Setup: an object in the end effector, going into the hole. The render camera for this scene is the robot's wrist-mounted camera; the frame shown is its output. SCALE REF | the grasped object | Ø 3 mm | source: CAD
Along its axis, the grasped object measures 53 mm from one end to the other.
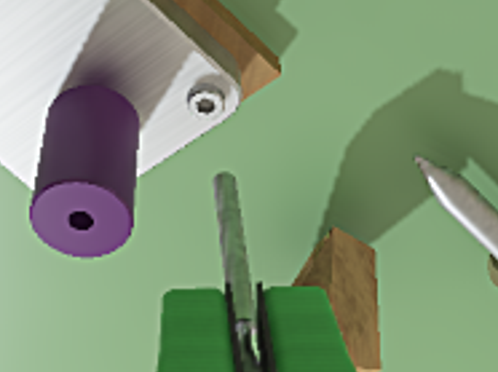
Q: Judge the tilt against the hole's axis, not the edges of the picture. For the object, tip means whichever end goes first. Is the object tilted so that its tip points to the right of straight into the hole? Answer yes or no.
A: no
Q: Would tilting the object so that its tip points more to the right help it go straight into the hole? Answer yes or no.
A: yes
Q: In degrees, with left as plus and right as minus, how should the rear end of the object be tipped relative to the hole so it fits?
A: +4°
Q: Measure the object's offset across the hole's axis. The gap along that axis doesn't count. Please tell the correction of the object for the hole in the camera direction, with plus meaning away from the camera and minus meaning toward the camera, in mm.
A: +17.1 mm
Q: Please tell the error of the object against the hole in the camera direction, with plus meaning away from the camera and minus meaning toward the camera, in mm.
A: -17.1 mm
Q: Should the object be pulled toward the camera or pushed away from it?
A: pushed
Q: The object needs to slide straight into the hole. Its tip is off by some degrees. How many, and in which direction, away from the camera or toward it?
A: 2 degrees, away from the camera.
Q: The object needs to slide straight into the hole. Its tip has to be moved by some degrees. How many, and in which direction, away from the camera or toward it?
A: 2 degrees, toward the camera.
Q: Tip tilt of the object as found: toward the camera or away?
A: As found, the tip is tilted 2° away from the camera.
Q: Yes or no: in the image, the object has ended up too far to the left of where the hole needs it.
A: No
